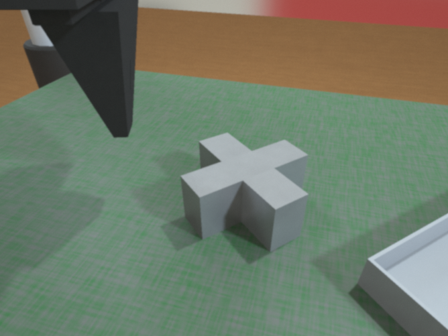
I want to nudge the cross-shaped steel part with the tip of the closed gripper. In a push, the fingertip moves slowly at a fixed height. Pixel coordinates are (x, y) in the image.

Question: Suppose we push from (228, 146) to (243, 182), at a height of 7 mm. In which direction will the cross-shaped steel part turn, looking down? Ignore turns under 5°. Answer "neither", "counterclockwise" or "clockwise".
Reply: counterclockwise
